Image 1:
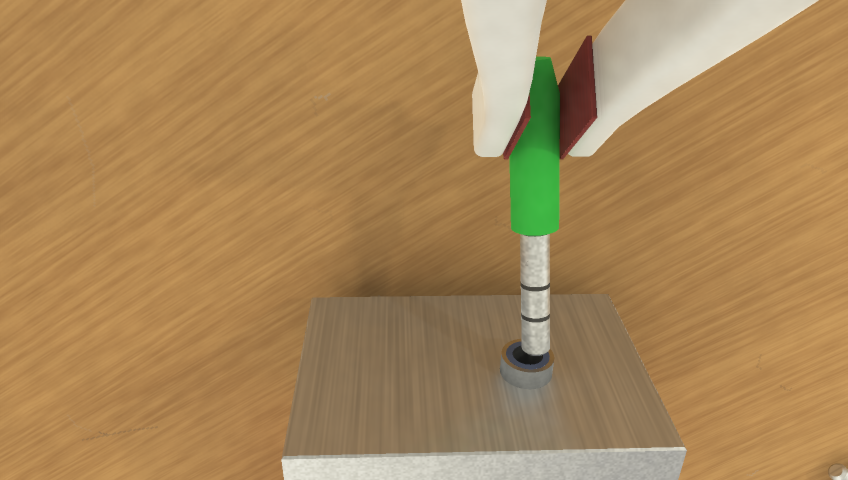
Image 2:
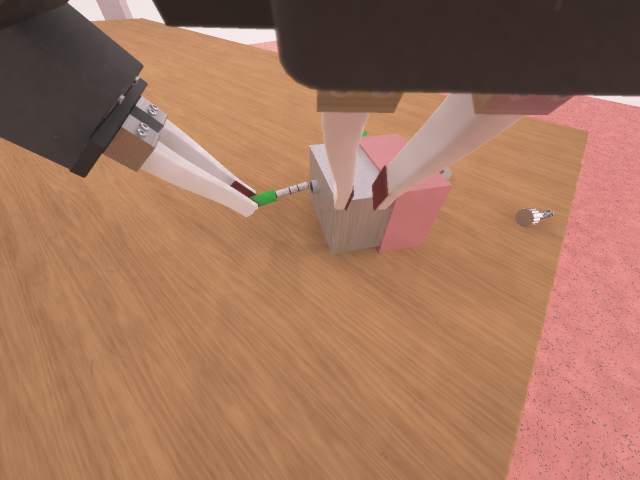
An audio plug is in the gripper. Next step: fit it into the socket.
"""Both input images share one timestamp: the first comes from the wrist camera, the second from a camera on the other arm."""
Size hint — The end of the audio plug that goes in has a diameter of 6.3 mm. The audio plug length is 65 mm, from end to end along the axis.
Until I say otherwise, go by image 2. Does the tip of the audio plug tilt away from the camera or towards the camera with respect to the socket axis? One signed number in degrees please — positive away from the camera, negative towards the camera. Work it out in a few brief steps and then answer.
If it were straight, the audio plug would be seen about 79° from end-on
It's seen about 82° from end-on
Its tail end leans 82 - 79 = 3° away from the camera, so its tip points towards the camera
=> -3
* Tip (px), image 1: x=535, y=351
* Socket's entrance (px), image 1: x=527, y=354
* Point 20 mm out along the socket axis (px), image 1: x=536, y=283
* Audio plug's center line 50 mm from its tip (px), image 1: x=534, y=133
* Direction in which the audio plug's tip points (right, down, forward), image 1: [0.07, 0.93, 0.35]
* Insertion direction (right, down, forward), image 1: [-0.01, 0.87, 0.49]
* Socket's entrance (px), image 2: x=311, y=187
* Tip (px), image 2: x=307, y=184
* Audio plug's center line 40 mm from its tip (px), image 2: x=264, y=198
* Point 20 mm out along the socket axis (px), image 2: x=289, y=190
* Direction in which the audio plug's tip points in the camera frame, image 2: [0.94, -0.33, 0.12]
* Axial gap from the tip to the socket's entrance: 3.1 mm
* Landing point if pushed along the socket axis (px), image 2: x=311, y=184
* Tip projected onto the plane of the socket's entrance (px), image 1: x=534, y=361
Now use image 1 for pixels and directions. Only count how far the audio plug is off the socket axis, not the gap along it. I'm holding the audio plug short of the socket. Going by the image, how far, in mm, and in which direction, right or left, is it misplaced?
1.7 mm, right
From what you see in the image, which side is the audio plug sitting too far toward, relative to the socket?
The right
